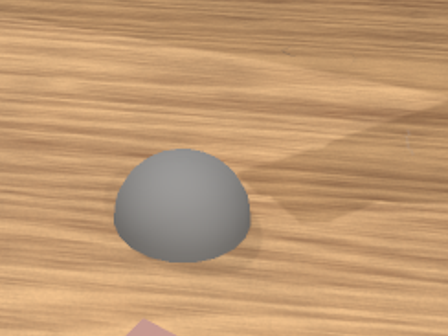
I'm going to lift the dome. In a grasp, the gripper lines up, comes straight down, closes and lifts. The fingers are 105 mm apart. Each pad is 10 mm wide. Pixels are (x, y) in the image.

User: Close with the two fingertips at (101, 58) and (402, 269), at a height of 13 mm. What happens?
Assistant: The fingers miss it, and close on air.
